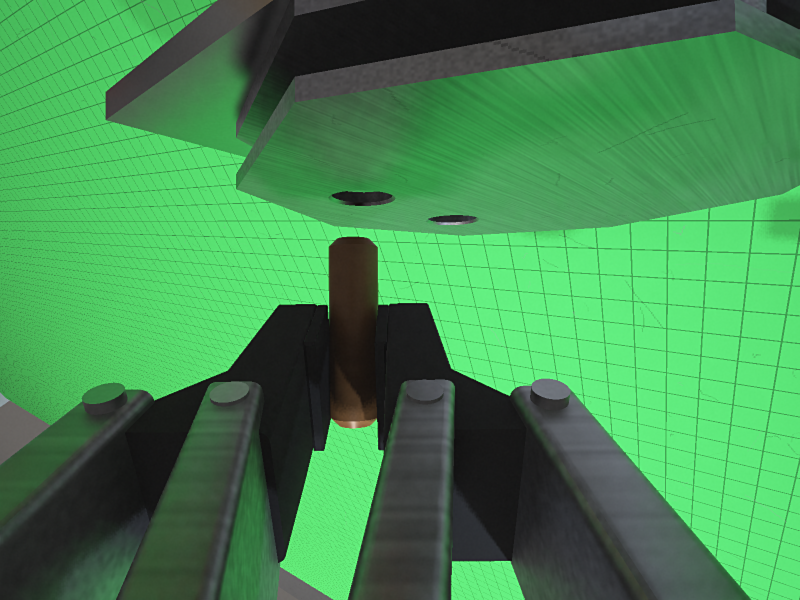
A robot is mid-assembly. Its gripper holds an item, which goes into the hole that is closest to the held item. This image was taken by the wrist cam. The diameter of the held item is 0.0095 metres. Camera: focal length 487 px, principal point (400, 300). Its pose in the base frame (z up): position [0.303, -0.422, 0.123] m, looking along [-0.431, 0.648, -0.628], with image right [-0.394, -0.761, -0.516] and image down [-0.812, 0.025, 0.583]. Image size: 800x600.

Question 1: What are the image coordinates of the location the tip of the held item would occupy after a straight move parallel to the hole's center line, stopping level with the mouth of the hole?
(352, 204)
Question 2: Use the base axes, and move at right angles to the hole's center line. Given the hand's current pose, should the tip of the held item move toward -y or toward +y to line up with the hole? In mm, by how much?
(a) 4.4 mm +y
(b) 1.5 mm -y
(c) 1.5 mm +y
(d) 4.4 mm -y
d
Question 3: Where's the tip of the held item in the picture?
(353, 239)
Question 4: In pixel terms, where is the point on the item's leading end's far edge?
(353, 241)
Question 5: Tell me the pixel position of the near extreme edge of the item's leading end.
(352, 236)
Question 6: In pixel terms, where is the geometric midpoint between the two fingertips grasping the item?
(355, 354)
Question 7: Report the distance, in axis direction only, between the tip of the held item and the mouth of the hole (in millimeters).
6.8 mm
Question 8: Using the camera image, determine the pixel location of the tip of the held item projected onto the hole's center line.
(362, 235)
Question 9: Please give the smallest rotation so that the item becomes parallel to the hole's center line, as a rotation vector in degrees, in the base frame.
[0, 0, 0]
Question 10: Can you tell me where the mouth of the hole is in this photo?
(362, 198)
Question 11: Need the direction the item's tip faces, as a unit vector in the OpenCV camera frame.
[-0.01, -1.00, 0.02]
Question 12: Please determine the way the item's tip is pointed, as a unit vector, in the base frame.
[0.81, 0.00, -0.59]
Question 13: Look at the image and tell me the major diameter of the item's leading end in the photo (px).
33 px
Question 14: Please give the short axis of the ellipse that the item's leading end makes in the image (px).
5 px
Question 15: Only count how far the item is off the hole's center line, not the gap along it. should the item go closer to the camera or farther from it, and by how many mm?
closer to the camera, 4.4 mm
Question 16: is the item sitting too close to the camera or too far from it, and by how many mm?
too far from the camera, 4.4 mm
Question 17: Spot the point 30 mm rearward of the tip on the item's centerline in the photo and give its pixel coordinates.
(354, 395)
